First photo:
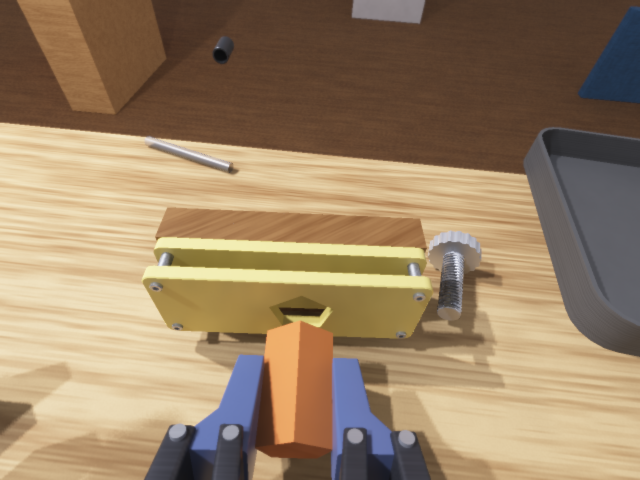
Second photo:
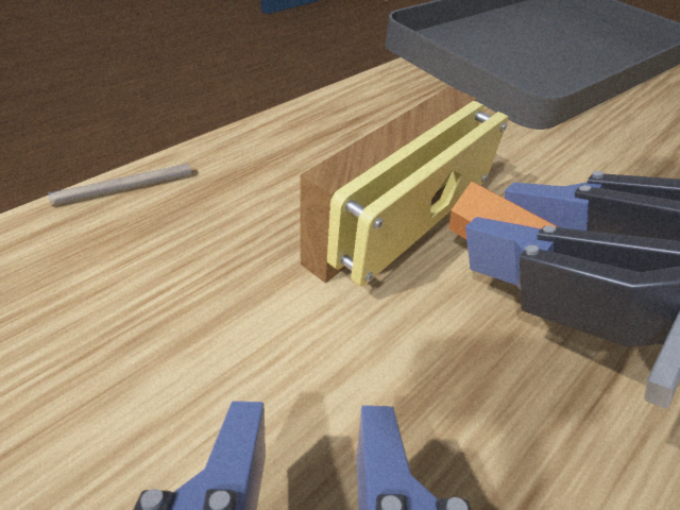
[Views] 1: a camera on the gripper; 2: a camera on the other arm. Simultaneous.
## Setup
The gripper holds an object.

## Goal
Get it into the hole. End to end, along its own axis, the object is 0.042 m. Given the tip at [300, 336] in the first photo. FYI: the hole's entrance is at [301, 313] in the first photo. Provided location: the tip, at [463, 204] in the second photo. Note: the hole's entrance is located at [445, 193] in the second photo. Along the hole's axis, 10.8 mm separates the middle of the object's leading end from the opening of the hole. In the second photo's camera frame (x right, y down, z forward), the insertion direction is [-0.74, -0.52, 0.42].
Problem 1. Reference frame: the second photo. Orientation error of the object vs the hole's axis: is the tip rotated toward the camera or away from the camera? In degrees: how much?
0°
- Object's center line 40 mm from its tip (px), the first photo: [294, 445]
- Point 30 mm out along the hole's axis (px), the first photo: [297, 383]
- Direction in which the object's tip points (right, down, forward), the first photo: [0.01, -0.75, 0.66]
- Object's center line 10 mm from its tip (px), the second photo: [481, 214]
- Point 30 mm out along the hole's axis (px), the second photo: [498, 223]
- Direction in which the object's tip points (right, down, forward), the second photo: [-0.74, -0.52, 0.42]
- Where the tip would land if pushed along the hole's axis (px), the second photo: [445, 193]
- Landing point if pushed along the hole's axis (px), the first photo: [301, 313]
